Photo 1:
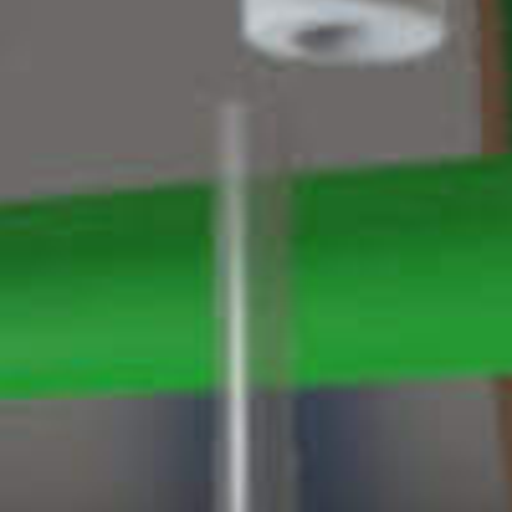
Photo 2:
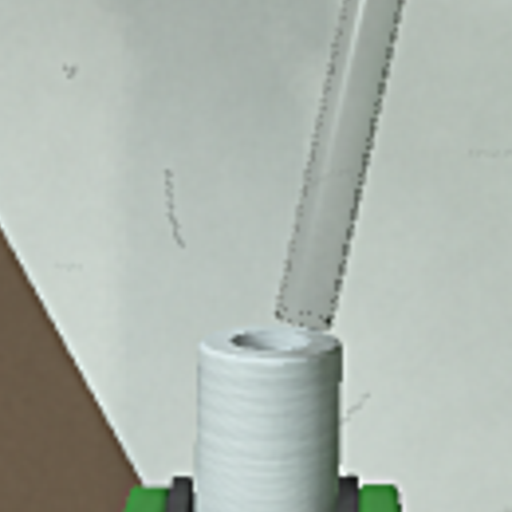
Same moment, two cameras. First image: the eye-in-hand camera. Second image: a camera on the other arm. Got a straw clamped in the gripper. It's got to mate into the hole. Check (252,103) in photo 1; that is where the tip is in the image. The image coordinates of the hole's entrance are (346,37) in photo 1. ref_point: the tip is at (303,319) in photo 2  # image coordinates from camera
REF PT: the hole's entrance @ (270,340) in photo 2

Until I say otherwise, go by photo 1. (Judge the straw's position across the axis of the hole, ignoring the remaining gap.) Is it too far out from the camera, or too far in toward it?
Too far out from the camera, 4.0 mm.

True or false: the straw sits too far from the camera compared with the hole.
True

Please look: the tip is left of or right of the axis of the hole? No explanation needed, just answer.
left

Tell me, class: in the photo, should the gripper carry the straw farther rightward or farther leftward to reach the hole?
It should carry it farther rightward.

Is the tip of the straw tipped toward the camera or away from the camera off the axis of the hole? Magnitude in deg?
toward, 11°

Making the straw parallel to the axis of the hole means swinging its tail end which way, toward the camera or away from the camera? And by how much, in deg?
toward, 11°

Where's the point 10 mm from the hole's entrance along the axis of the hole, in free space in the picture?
(345,185)

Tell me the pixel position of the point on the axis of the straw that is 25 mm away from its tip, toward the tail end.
(255,464)

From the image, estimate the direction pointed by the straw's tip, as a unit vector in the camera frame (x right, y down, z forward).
[0.00, -0.99, -0.11]

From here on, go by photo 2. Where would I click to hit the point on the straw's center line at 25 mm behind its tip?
(363,44)

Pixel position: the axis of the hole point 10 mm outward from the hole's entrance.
(273,233)

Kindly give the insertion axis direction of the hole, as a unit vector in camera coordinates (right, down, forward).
[-0.02, 1.00, -0.01]

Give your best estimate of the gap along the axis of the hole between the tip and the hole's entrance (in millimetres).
3.6 mm

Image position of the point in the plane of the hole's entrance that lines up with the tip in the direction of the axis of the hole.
(302,359)

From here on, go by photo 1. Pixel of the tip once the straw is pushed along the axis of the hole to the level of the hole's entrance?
(252,52)

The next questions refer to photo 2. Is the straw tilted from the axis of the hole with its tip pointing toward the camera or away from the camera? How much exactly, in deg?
away, 1°
